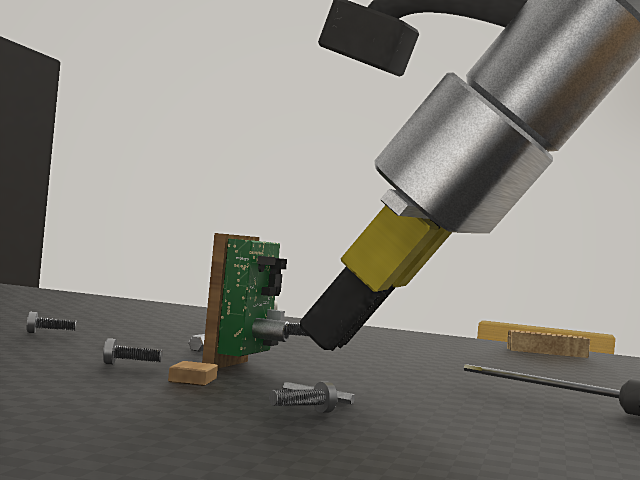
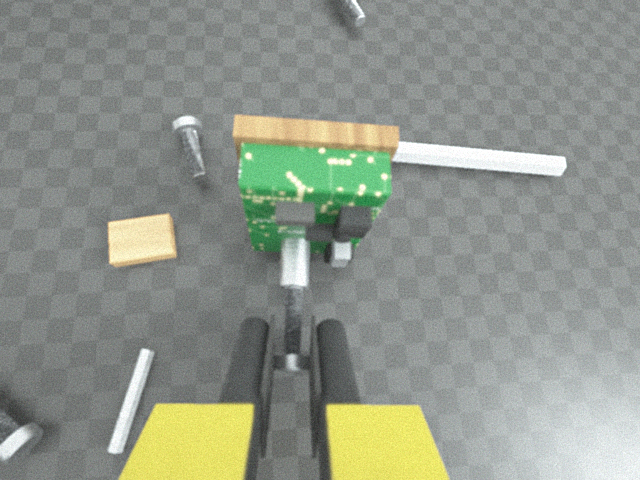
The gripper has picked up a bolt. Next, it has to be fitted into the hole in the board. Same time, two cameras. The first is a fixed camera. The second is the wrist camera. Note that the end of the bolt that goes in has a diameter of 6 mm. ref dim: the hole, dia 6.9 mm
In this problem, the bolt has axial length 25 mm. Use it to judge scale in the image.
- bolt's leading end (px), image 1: (287, 328)
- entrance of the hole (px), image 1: (286, 331)
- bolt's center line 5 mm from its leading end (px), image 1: (297, 329)
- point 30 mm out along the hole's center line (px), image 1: (347, 339)
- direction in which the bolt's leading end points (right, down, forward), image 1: [-0.95, -0.04, 0.32]
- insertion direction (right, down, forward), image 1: [-0.94, -0.09, 0.32]
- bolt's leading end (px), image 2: (294, 288)
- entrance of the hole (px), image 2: (293, 288)
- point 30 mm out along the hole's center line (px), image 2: (290, 386)
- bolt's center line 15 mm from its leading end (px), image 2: (292, 335)
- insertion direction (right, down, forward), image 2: [0.01, -0.95, 0.31]
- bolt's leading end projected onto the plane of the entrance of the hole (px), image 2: (294, 287)
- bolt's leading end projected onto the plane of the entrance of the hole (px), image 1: (287, 328)

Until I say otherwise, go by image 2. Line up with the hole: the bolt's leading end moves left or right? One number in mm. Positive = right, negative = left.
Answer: -0.2

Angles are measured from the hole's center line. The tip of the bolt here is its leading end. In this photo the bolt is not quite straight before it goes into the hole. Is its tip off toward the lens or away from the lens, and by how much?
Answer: Away from the lens, 3°

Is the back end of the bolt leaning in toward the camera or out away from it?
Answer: toward
